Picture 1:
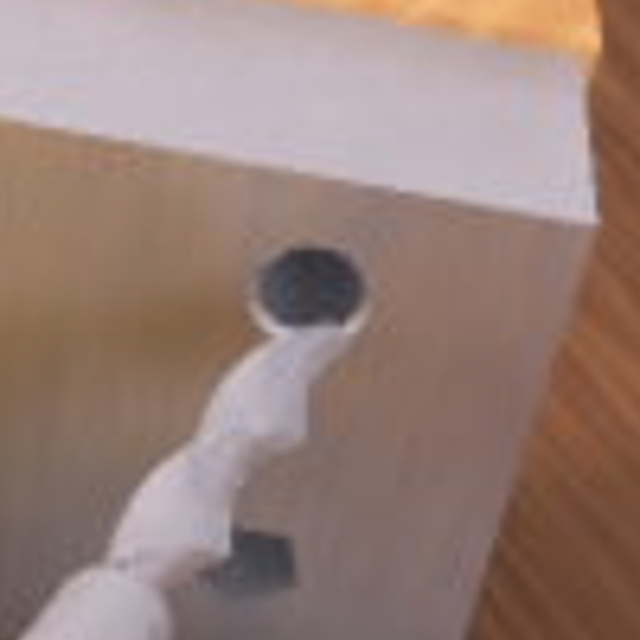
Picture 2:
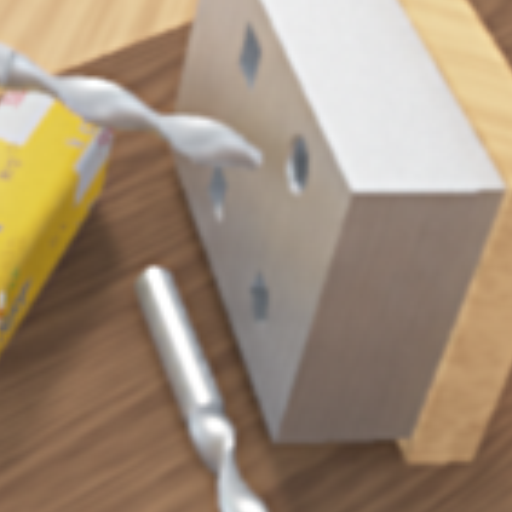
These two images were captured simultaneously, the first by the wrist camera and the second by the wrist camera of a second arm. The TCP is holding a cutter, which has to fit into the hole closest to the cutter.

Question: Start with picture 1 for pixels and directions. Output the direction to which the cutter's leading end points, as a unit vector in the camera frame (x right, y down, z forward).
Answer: [0.21, -0.39, 0.90]

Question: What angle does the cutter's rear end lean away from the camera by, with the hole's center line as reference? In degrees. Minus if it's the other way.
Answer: -15.0

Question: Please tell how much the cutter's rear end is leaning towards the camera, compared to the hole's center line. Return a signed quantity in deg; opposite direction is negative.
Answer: +15.0

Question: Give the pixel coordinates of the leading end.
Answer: x=308, y=347

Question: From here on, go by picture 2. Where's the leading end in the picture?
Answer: x=255, y=161

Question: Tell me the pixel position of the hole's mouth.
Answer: x=297, y=164

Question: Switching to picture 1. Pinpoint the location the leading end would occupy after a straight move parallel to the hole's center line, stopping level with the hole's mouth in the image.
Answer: x=312, y=289

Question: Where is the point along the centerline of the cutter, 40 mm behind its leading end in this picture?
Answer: x=143, y=579

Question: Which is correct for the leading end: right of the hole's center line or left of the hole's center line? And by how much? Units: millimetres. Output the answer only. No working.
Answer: Right, 0.1 mm

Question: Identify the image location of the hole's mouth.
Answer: x=310, y=296

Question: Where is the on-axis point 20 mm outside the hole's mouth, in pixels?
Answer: x=300, y=455

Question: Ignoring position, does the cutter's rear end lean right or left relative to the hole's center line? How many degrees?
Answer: Left, 14.1°

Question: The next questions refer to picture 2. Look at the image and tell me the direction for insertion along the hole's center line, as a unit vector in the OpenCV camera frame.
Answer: [0.98, 0.00, 0.19]

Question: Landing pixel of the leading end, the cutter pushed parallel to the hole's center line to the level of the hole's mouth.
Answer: x=298, y=160

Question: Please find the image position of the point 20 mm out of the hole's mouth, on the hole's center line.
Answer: x=184, y=164
